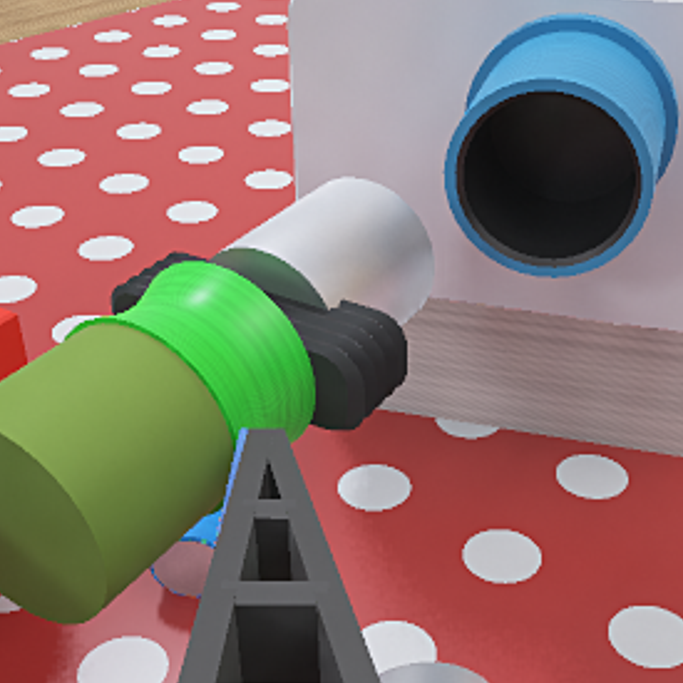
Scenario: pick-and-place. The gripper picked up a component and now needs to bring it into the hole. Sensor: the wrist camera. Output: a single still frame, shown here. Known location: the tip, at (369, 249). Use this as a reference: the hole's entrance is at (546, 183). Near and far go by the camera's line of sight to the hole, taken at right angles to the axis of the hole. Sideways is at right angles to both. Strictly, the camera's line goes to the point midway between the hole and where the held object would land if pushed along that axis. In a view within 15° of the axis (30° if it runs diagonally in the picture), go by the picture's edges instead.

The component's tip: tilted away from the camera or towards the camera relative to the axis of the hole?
Towards
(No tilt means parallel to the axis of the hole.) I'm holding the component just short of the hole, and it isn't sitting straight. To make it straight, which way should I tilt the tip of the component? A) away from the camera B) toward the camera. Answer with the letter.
A
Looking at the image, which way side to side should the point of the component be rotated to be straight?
Left
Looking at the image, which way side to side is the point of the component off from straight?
Right
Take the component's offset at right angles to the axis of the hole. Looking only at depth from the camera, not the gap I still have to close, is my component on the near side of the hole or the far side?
It's on the far side.
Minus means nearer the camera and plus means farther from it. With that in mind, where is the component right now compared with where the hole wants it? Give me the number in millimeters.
+16.6 mm
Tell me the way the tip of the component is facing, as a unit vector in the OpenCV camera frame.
[0.49, -0.49, 0.72]
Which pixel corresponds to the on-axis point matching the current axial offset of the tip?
(532, 220)
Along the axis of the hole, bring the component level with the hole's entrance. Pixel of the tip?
(392, 213)
